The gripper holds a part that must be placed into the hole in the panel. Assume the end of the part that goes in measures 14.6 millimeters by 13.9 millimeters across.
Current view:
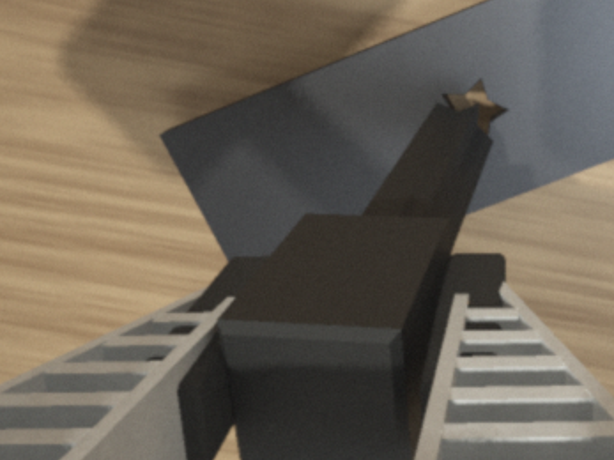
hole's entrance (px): (472, 112)
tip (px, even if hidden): (460, 128)
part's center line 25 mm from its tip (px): (433, 180)
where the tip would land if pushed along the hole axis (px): (463, 115)
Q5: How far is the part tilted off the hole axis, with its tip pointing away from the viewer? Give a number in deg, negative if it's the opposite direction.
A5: -5
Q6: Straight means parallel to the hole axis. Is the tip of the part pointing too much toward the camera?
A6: Yes
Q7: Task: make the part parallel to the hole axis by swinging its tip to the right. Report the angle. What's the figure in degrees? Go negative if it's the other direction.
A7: -5
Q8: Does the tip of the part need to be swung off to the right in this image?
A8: No.
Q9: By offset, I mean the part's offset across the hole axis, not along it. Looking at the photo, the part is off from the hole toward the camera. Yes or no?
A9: No
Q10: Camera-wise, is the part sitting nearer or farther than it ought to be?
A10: farther
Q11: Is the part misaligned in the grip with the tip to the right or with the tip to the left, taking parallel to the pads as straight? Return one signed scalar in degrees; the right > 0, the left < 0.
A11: 6
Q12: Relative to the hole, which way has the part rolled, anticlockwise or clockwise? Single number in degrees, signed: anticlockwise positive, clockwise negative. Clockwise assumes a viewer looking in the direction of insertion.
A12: -21
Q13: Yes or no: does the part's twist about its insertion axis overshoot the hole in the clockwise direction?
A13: Yes
